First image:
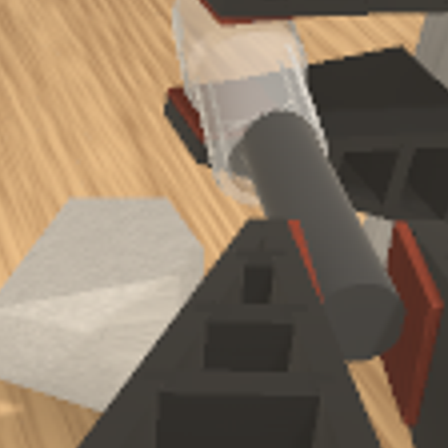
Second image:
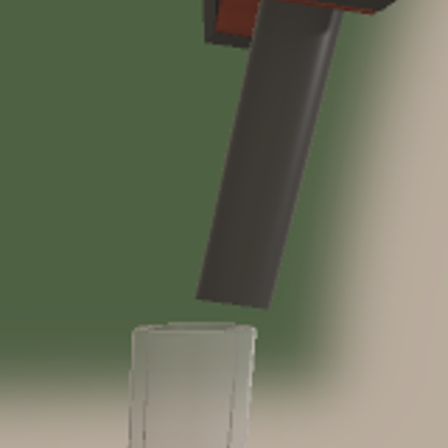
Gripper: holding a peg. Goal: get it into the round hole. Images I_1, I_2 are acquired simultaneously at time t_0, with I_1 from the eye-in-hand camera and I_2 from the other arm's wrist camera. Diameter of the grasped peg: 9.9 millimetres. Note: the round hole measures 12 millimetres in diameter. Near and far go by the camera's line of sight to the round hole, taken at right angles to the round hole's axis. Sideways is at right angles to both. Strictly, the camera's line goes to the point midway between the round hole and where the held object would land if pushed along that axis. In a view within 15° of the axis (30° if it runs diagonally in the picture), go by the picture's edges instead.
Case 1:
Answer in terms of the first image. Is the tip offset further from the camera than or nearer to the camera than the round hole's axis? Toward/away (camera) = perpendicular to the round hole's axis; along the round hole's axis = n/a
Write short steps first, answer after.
The first image: tip at x=277, y=143, round hole at x=270, y=162
The second image: tip at x=231, y=304, round hole at x=193, y=327
Let g be the gap along the axis, d the offset away from the first image's camera, and s the offset to the right in the first image
s ≈ 1.6 mm
In the first image it looks -2.1 mm out along the axis: 0.61 g + 0.8 d - 0.01 s = -2.1
In the second image it looks 2.9 mm out along the axis: 1.0 g - 0.04 d - 0.06 s = 2.9
Solving: g = 2.8 mm, d = -4.7 mm
=> nearer
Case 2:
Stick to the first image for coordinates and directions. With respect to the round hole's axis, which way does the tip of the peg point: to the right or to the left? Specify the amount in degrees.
left, 3°
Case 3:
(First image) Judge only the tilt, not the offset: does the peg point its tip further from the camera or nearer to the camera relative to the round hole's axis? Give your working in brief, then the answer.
If it were straight, the peg would be seen about 37° from end-on
It's seen about 28° from end-on
Its tail end leans 37 - 28 = 9° nearer to the camera, so its tip points further from the camera
=> further
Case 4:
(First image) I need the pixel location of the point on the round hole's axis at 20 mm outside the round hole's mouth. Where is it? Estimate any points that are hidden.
x=295, y=254
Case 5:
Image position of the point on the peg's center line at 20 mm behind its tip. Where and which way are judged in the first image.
x=309, y=215
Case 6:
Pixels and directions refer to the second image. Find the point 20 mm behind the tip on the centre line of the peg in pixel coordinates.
x=269, y=141
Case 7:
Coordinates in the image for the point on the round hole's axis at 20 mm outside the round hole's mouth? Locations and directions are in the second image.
x=203, y=166
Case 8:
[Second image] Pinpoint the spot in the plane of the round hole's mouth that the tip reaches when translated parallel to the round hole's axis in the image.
x=230, y=326
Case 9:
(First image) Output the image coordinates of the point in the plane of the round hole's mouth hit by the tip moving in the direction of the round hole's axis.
x=273, y=132
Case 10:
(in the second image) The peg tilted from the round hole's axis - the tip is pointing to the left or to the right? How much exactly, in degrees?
left, 9°
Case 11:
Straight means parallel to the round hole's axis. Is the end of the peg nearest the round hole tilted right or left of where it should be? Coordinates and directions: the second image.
left
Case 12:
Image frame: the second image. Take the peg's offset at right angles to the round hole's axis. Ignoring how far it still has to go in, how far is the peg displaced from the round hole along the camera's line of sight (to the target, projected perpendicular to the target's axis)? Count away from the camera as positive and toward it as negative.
+1.7 mm
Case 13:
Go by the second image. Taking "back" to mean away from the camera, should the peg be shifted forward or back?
forward
